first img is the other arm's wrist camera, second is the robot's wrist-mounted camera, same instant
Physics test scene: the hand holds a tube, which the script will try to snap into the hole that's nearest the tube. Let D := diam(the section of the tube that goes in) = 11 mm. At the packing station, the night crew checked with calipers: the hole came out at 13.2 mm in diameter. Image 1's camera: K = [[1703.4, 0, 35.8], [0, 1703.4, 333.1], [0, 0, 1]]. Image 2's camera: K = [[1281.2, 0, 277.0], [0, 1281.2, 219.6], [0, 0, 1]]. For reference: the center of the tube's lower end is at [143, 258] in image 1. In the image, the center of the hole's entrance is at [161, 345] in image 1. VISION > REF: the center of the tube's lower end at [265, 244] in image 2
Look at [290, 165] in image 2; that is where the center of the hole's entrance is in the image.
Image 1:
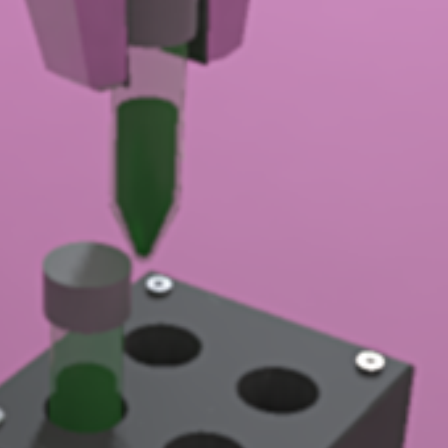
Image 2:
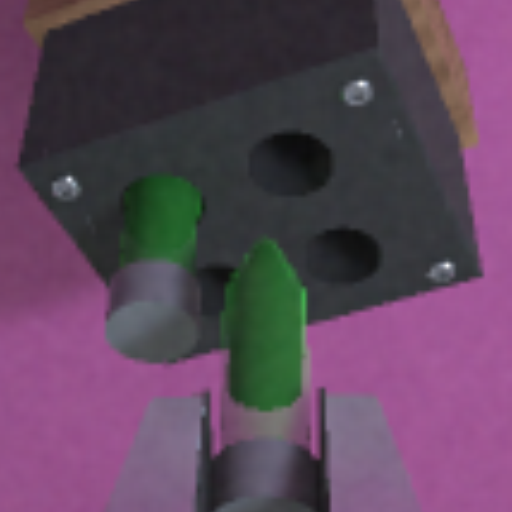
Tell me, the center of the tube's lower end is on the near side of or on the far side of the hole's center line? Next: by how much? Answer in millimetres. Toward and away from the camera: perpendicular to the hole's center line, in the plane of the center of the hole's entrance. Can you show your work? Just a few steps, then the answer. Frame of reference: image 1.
Image 1: tip at [143, 258], hole at [161, 345]
Image 2: tip at [265, 244], hole at [290, 165]
Let g be the gap along the axis, d the offset away from image 1's camera, and s the offset to the right in image 1
s ≈ -3.5 mm
In image 1 it looks 13.5 mm out along the axis: 0.83 g + 0.55 d = 13.5
In image 2 it looks 11.0 mm out along the axis: 0.67 g - 0.6 d + 0.44 s = 11.0
Solving: g = 17.3 mm, d = -1.6 mm
Answer: 1.6 mm to the near side
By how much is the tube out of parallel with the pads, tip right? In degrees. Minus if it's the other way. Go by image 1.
0
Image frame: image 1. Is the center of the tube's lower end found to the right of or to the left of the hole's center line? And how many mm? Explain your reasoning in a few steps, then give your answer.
Tip at [143, 258], hole at [161, 345]
Gap along the axis ≈ 17.3 mm
Pushed straight in, it lands at [140, 350]
Its miss has a component of 21.7 px left
Scale that way ≈ 6.17 px/mm
Offset = 21.7 / 6.17 = 3.5 mm
Answer: 3.5 mm left
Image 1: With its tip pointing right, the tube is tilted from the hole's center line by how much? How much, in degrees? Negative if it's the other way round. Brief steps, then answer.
Tip at [143, 258]
30 mm back along its center line: [148, 82]
If it were straight, that would be at [148, 82]
The difference has a component of 0.5 px left
At about 6.83 px/mm, that's 0.5 / 6.83 = 0.1 mm
Its tail end leans asin(0.1 / 30) = 0° that way
Answer: 0
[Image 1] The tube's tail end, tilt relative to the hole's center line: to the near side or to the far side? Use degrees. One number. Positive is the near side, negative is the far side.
0
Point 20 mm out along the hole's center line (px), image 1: [166, 238]
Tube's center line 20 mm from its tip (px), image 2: [264, 353]
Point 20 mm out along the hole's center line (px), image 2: [292, 261]
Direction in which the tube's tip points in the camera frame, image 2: [-0.01, -0.69, 0.72]
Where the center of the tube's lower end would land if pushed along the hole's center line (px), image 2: [265, 162]
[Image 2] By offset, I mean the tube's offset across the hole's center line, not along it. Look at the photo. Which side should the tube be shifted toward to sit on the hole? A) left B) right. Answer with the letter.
B
